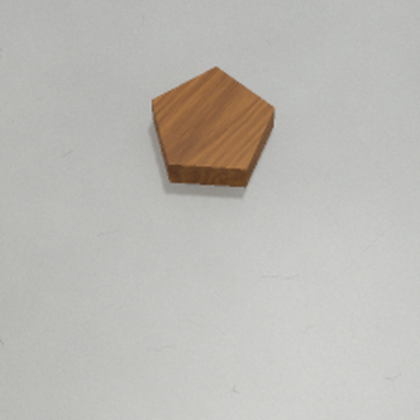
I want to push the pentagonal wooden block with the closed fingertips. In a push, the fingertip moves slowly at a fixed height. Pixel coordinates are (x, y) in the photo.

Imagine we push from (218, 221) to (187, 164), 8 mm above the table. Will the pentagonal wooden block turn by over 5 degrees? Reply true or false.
true
